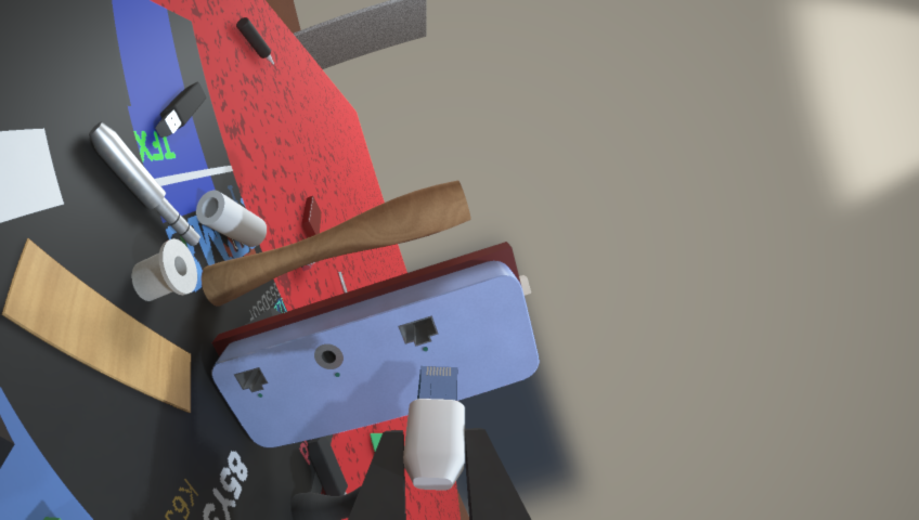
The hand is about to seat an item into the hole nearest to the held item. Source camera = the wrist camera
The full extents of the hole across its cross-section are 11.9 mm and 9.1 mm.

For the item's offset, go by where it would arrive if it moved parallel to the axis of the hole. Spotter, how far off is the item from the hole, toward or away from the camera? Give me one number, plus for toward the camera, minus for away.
-3.1 mm

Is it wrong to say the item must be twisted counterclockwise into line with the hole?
No

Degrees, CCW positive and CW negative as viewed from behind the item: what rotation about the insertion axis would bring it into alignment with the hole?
17°

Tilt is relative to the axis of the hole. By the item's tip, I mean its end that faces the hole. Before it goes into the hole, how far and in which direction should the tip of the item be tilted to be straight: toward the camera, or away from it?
15° away from the camera

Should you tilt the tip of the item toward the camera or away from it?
away

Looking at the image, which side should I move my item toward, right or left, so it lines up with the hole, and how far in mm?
Left, 5.3 mm

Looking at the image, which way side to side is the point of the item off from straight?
Right
